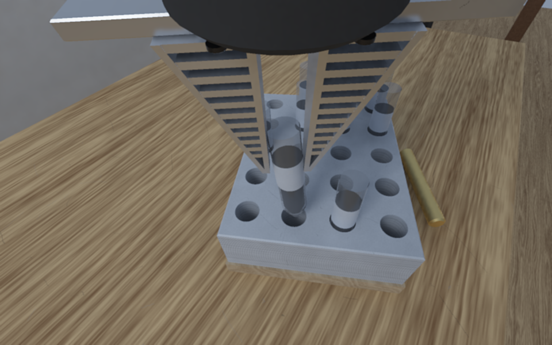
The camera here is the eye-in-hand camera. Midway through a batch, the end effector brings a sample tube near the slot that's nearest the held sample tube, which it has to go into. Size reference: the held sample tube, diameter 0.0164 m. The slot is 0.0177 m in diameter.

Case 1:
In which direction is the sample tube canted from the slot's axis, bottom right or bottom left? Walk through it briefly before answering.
Bottom at (295, 214)
50 mm back along its center line: (288, 167)
If it were straight, that would be at (297, 165)
The difference has a component of 8.6 px left
At about 1.83 px/mm, that's 8.6 / 1.83 = 4.7 mm
Its upper end leans asin(4.7 / 50) = 5° that way, so its bottom points right
So: right
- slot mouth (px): (293, 215)
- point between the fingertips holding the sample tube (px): (286, 164)
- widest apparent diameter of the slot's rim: 25 px
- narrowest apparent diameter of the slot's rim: 22 px
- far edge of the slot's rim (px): (294, 205)
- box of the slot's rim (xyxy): [281, 205, 306, 226]
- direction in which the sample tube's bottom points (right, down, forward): [0.14, 0.64, 0.76]
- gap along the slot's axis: 2.1 mm
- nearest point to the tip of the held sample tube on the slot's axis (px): (293, 214)
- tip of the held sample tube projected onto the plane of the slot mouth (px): (295, 216)
